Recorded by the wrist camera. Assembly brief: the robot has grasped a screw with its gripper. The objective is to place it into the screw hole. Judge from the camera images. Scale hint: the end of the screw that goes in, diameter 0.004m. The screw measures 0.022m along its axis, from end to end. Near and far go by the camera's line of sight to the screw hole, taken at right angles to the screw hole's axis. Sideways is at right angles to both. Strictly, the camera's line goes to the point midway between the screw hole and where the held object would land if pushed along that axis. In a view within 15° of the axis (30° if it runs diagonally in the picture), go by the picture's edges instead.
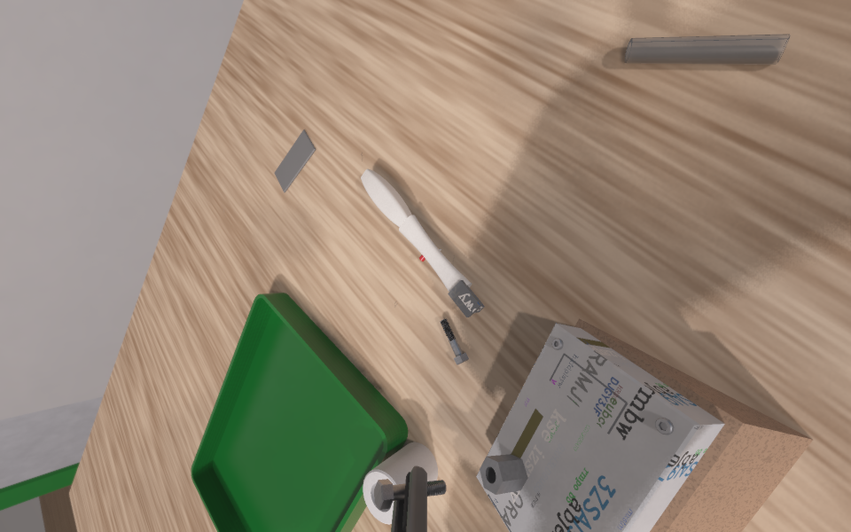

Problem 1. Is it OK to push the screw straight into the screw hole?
No. Swing the screw's back end 4.4° to the near side, pivoting on its tip. Move the screw 1.5 mm toward the top of the picture and 1.0 mm to the far side. Then slide it straight in.

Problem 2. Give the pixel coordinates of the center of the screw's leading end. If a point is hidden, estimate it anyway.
(443, 487)

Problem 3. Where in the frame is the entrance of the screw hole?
(490, 475)

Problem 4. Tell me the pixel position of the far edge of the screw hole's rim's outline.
(485, 475)

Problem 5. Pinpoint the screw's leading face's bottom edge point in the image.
(444, 494)

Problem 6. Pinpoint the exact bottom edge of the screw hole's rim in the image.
(492, 483)

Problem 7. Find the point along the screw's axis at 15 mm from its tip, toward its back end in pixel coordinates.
(399, 492)

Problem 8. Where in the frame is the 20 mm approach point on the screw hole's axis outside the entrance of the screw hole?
(443, 481)

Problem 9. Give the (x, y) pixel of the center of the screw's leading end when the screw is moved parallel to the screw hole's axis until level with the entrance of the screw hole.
(493, 480)

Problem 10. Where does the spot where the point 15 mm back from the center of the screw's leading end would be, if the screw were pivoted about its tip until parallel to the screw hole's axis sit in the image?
(401, 493)

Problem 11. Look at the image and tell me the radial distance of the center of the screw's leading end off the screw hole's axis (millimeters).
1.8
